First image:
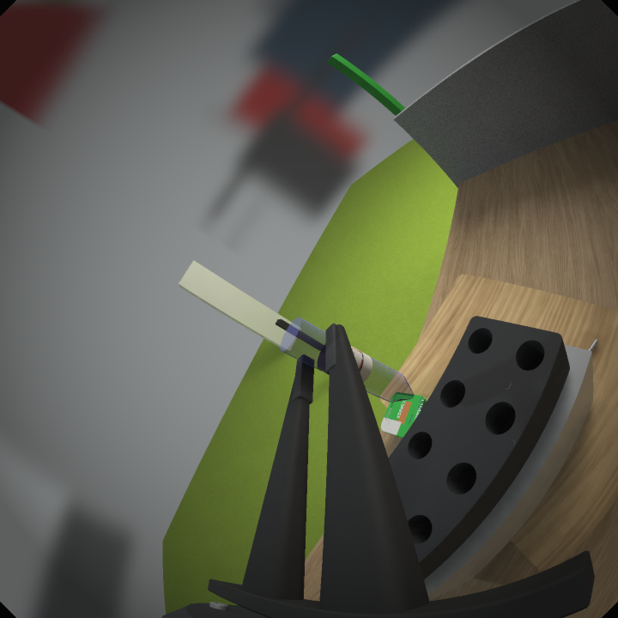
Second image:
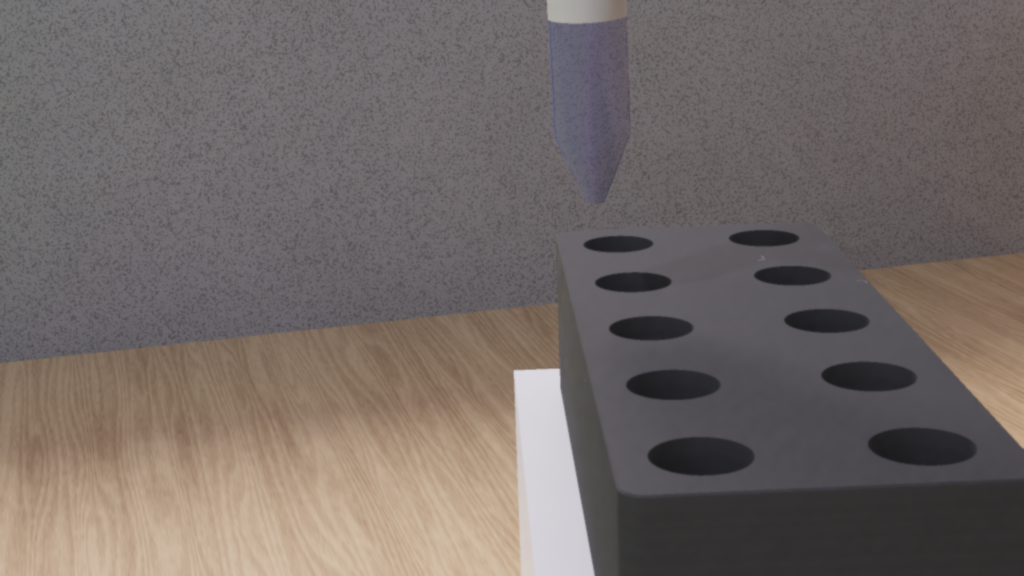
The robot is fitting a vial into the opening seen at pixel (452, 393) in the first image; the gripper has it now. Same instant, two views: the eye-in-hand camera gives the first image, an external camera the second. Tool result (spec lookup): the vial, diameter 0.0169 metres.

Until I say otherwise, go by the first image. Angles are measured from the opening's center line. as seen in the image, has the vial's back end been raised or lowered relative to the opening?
it's been lowered.
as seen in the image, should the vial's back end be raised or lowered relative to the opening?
it should be raised.
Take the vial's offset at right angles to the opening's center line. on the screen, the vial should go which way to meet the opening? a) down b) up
b
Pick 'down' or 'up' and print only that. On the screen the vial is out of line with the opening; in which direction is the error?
down
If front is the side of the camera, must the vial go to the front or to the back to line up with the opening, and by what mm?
To the front, 9.1 mm.
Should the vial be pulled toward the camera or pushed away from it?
pulled
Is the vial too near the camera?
No
